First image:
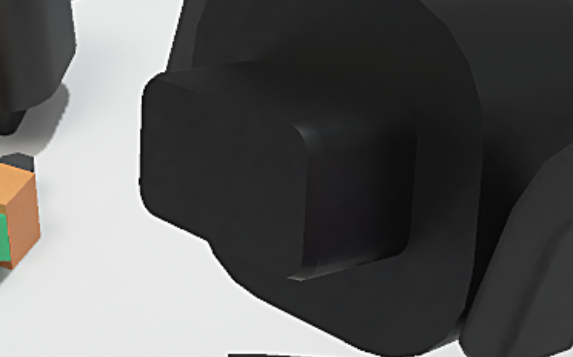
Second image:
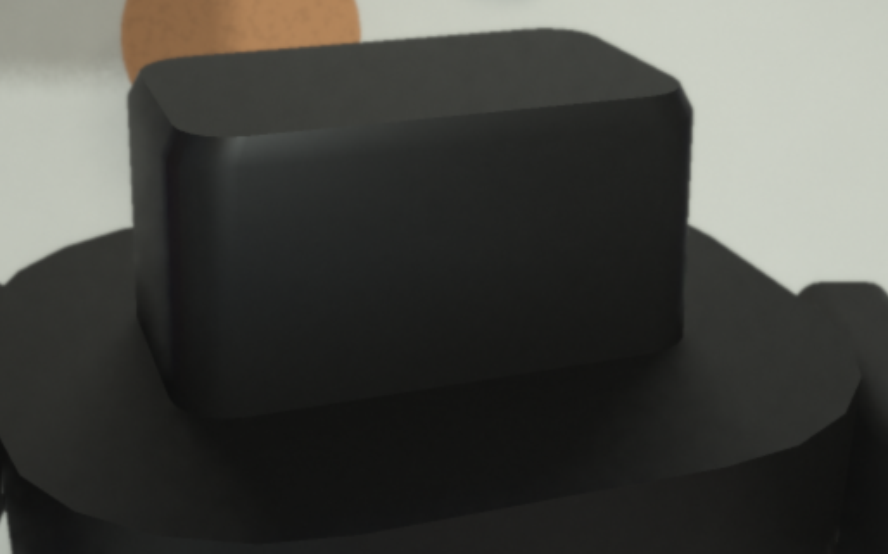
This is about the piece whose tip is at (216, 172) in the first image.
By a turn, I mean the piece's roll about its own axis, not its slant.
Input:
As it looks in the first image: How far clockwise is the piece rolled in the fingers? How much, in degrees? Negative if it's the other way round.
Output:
-19
